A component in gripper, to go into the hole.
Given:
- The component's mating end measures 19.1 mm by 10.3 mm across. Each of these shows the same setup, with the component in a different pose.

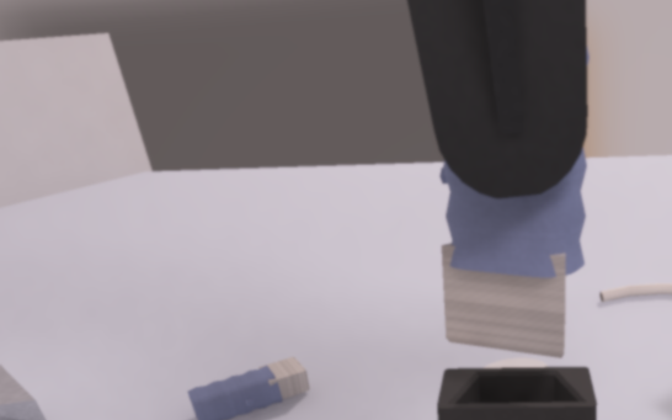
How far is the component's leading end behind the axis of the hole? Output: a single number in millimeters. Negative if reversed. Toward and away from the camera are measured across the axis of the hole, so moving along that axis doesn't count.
0.0
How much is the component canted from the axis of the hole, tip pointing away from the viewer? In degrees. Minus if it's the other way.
-1.4
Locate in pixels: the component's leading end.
[516, 339]
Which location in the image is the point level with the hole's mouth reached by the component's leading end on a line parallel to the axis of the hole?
[517, 386]

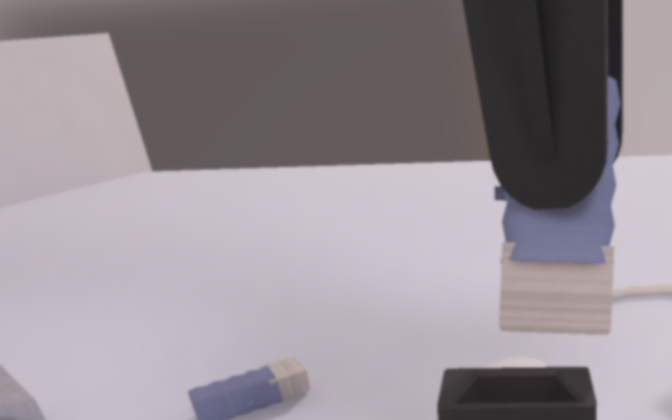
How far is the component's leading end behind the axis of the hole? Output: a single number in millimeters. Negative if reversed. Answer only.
16.4
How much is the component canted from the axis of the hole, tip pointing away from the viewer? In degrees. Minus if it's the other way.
-21.6
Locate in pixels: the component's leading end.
[553, 333]
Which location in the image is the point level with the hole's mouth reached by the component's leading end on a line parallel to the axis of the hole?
[553, 346]

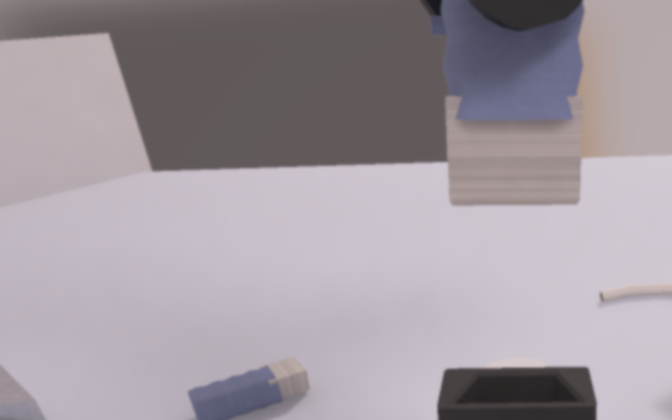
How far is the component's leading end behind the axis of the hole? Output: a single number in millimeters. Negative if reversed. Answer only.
7.3
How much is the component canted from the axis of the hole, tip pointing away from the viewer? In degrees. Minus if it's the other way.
-1.9
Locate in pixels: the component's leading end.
[513, 200]
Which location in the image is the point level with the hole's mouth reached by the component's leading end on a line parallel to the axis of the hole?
[515, 367]

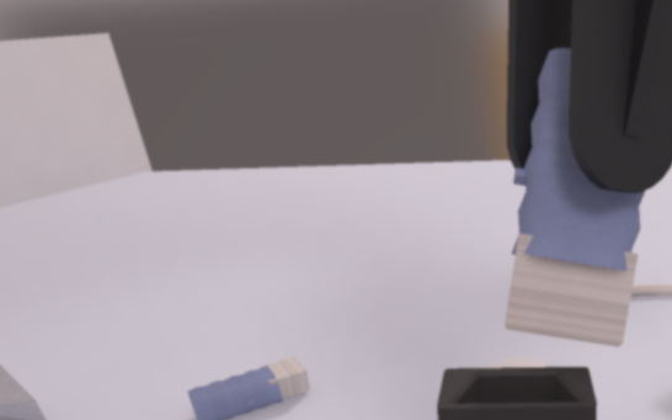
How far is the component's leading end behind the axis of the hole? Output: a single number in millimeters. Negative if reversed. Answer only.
7.8
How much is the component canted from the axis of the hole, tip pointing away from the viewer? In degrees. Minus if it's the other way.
-17.9
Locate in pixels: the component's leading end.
[559, 336]
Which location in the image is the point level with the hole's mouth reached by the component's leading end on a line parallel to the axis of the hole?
[558, 365]

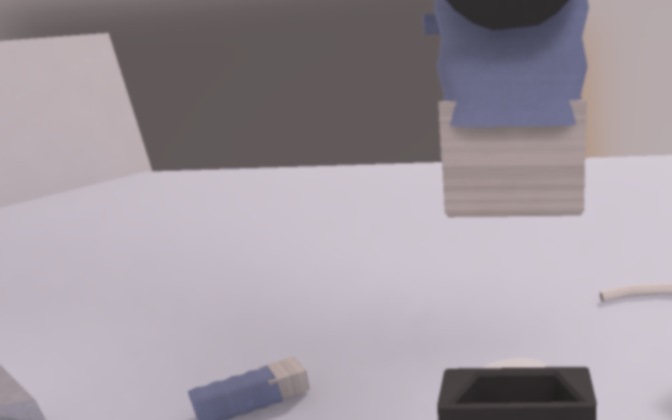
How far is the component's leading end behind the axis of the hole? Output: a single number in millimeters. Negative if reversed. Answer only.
0.0
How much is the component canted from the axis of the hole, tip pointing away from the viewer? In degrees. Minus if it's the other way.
0.0
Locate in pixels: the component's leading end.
[514, 209]
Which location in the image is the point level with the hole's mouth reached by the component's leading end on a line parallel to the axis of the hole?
[516, 386]

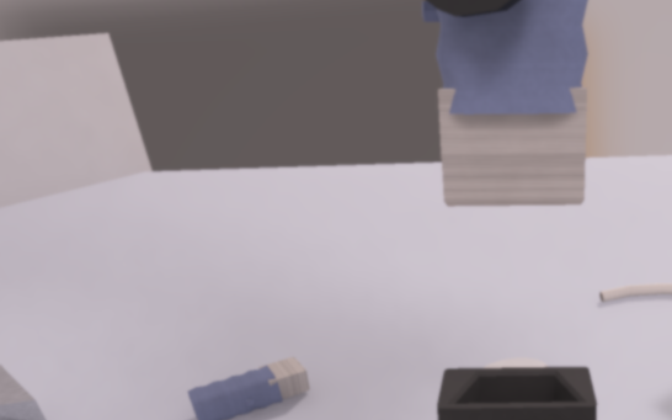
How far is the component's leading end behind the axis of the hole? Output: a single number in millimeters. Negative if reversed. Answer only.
-0.1
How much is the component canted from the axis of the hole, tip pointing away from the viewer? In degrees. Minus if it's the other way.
-0.4
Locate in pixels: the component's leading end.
[514, 199]
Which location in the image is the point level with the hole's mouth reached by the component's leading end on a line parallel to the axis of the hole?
[516, 386]
